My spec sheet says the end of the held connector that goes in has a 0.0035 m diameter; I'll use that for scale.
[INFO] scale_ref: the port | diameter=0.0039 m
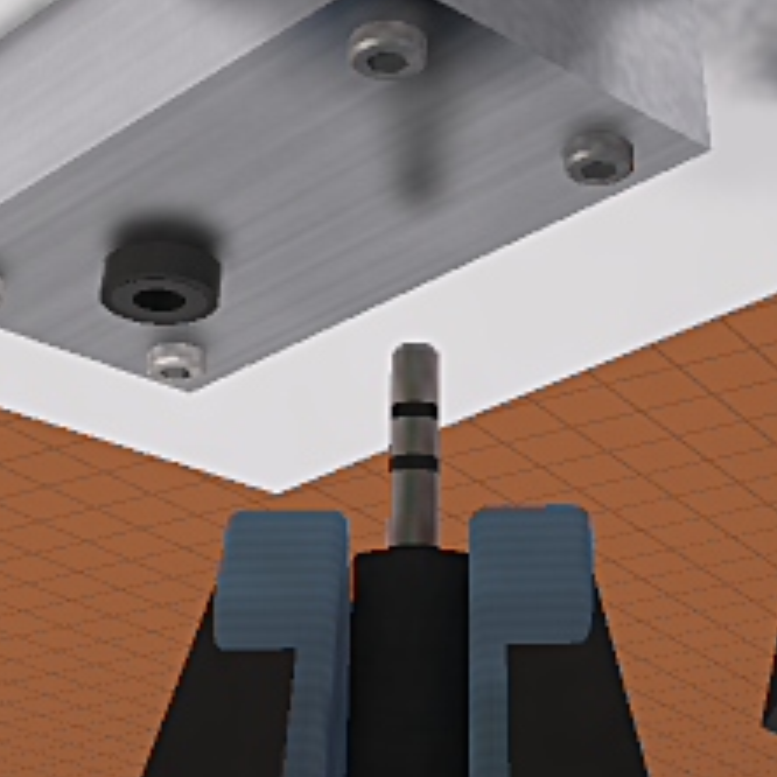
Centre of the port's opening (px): (159, 299)
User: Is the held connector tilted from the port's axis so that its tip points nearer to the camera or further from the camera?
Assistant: Nearer
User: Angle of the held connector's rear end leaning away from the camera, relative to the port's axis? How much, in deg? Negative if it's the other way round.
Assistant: 10
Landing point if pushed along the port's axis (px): (416, 300)
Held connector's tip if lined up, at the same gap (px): (153, 346)
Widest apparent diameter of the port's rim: 53 px
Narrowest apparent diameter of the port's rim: 23 px
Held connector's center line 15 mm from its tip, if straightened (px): (411, 563)
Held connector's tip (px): (415, 346)
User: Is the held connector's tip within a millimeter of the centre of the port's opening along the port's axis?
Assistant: No
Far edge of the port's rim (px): (160, 311)
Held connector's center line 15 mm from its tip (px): (411, 572)
